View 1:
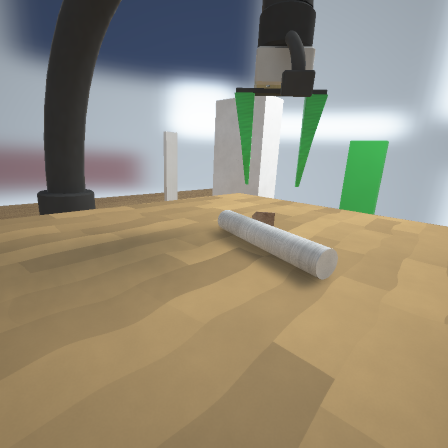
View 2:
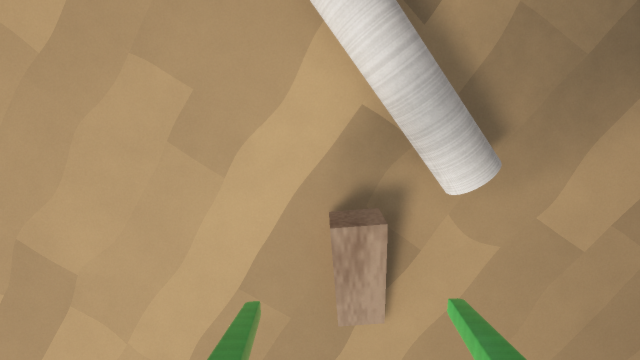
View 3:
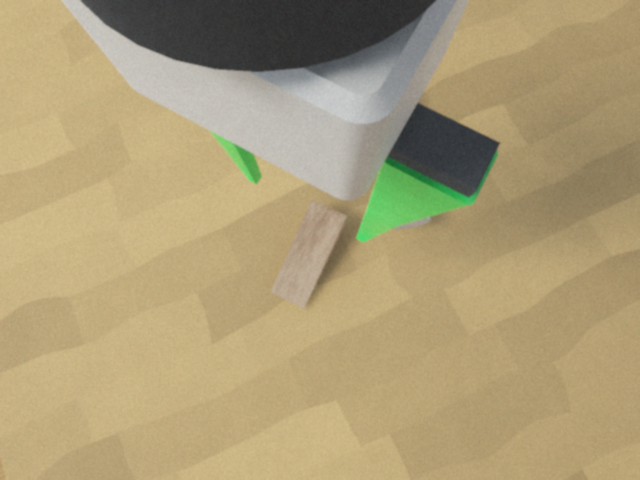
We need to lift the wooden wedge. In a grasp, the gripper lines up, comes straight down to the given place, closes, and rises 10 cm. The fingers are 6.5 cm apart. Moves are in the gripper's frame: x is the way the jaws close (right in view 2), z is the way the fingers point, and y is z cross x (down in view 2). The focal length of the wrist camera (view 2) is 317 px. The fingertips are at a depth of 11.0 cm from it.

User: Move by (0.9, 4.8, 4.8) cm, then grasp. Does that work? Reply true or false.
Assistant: false

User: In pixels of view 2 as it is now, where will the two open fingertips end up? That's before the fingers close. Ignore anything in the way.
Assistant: (300, 331) and (423, 329)

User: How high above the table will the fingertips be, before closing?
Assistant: 1.0 cm
